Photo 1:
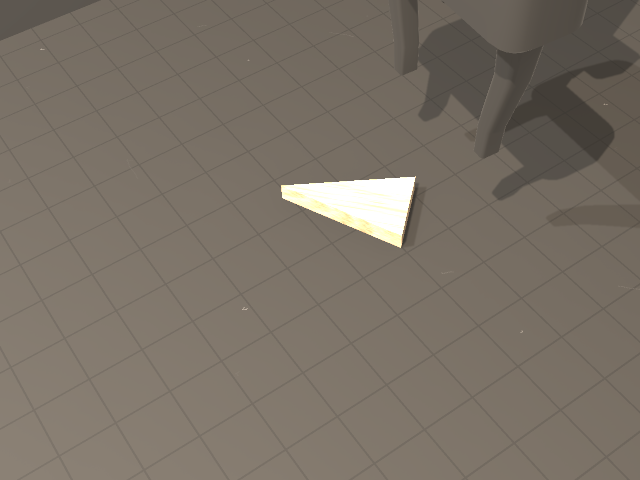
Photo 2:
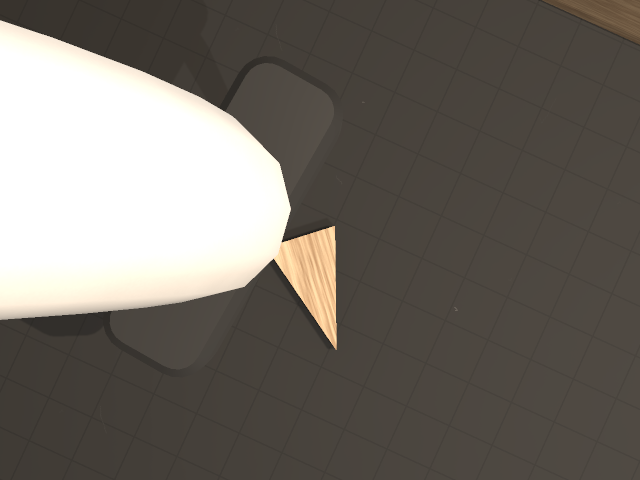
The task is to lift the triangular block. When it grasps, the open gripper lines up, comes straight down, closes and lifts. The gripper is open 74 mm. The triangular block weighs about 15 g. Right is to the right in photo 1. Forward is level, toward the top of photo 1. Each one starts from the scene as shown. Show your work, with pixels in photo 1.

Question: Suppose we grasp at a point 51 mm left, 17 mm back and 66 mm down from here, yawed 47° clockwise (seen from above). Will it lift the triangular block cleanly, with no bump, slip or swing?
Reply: Open fingertips: (342, 248) and (374, 164)
Their height above the table: 7 mm
Way in: clear.
The fingers overlap it by 5 mm from their tips.
Width at the pads: 33 mm
Once gripped, the pads press on it about 15° from head-on.
Weight: about 15 g
Center of mass: (365, 204), 4 mm horizontally from the middle of where it's gripped
The pads can hold that.
Answer: Yes

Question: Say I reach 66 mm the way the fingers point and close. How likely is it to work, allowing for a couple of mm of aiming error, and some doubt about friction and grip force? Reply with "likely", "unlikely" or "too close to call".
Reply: Open fingertips: (405, 148) and (469, 220)
Their height above the table: 8 mm
Way in: clear.
Between the pads: nothing. They close 4 mm to the side of it.
Answer: unlikely

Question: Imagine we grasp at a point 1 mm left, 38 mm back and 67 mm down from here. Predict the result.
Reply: Open fingertips: (407, 191) and (474, 269)
Their height above the table: 7 mm
Way in: a finger hits the triangular block at (397, 188).
Answer: A finger hits the triangular block on the way in.

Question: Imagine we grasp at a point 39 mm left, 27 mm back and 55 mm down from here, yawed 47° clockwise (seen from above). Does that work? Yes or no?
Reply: Open fingertips: (361, 248) and (392, 162)
Their height above the table: 18 mm
Way in: clear.
Between the pads: nothing. They close 6 mm short of it.
Answer: No

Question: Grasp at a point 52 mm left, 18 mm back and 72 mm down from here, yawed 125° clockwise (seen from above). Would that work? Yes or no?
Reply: Open fingertips: (300, 208) and (415, 214)
Their height above the table: 2 mm
Way in: a finger hits the triangular block at (300, 193).
Answer: No
